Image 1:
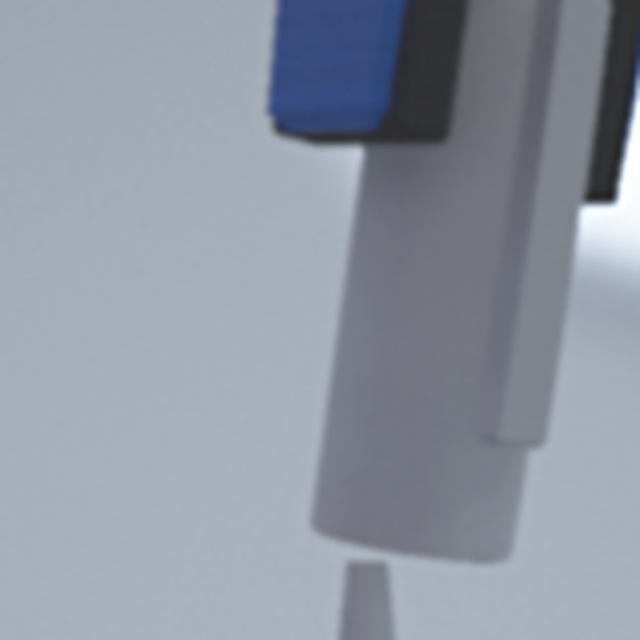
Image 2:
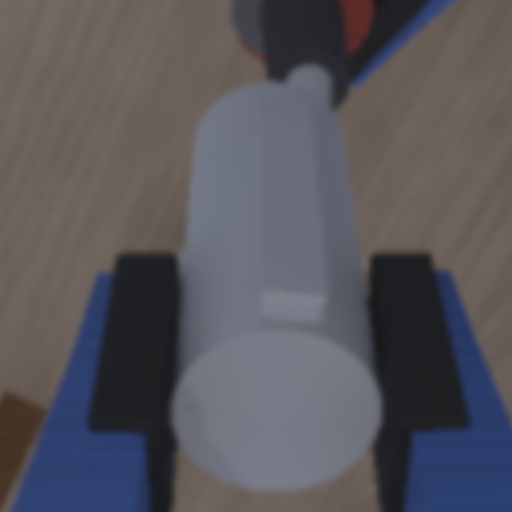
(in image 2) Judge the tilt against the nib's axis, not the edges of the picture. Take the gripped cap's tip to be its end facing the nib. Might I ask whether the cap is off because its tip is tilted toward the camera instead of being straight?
No

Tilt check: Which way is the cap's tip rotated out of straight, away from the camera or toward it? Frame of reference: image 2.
The tip is rotated 10° away from the camera.

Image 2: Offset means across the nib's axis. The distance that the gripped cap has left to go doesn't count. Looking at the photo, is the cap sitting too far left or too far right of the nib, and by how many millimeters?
Too far left, 4.9 mm

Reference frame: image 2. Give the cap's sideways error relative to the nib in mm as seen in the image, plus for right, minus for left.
-4.9 mm
